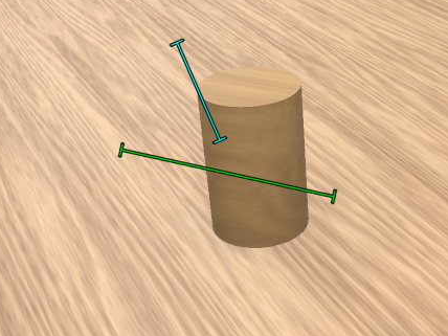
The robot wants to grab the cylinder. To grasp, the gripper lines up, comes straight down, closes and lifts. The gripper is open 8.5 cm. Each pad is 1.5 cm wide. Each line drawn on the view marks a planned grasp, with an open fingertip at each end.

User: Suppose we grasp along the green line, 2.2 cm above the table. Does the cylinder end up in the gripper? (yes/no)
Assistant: yes
